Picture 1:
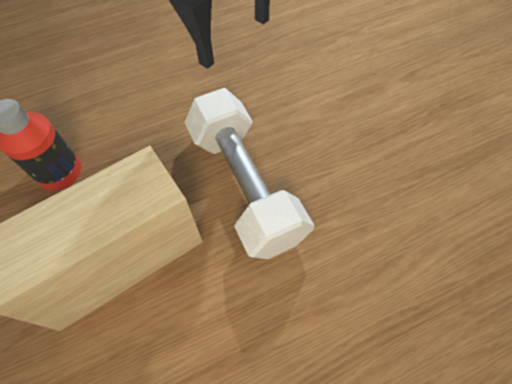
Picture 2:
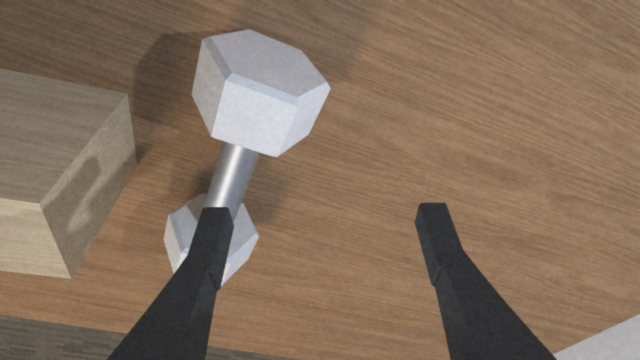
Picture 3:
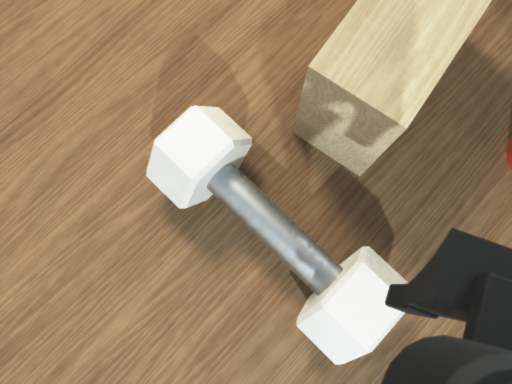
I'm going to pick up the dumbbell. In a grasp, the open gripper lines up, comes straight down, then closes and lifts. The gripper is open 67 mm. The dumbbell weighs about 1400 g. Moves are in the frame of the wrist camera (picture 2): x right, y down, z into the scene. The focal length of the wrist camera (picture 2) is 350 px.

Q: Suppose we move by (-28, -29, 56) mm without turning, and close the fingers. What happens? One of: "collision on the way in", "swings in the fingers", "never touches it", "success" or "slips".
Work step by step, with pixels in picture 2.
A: Open fingertips: (206, 151) and (334, 148)
Their height above the table: 58 mm
Way in: clear.
The fingers overlap it by 2 mm from their tips.
They meet a corner or a slope.
That's too steep for friction to hold.
Answer: slips
